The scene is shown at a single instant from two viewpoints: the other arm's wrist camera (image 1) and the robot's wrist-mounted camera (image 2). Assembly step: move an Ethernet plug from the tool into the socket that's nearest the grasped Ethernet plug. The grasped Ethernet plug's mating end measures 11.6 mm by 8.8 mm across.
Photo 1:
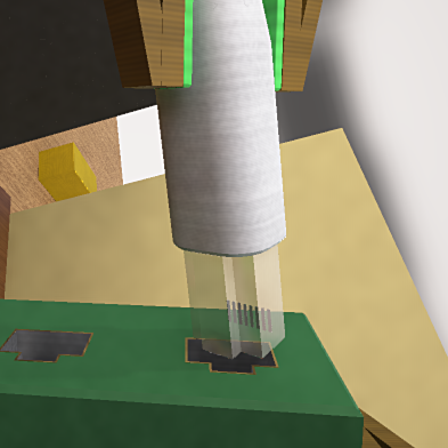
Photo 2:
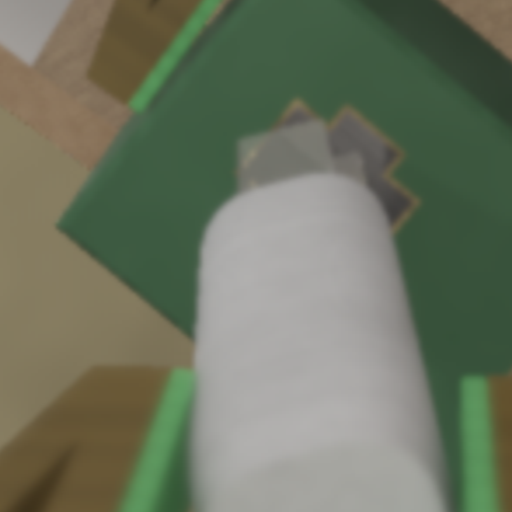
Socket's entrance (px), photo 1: (229, 352)
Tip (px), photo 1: (238, 338)
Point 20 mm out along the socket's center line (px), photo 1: (232, 215)
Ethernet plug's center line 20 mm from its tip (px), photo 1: (225, 207)
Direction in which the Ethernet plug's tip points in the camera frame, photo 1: [0.12, 0.98, 0.15]
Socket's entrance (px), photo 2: (327, 186)
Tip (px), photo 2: (297, 197)
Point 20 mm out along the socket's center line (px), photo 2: (307, 288)
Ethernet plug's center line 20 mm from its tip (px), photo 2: (308, 315)
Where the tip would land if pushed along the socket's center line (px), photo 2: (299, 192)
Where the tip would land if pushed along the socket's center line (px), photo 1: (238, 346)
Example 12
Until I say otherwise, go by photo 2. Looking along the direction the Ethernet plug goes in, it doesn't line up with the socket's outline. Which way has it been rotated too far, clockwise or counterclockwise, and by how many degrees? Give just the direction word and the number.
clockwise 37
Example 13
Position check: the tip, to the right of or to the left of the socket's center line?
Left
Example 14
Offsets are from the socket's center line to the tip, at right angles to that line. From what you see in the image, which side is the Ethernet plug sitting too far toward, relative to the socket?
The left
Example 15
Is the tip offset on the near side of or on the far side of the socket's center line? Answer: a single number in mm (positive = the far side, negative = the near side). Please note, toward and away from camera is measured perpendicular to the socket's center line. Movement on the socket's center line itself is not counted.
0.9
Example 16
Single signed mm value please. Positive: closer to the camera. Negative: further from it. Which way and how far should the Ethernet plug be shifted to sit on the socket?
0.9
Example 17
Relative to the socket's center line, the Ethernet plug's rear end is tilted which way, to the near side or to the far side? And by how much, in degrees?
Far side, 1°
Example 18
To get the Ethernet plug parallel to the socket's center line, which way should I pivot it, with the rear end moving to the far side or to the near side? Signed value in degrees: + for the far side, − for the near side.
-1
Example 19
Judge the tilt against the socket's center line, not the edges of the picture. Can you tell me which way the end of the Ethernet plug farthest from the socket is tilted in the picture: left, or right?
Right
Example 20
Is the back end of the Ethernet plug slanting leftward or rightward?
It slants rightward.
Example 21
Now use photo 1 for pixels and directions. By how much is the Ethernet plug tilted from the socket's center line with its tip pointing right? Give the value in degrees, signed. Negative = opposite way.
7
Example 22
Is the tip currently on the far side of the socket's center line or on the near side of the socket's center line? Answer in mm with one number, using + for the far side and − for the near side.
1.9
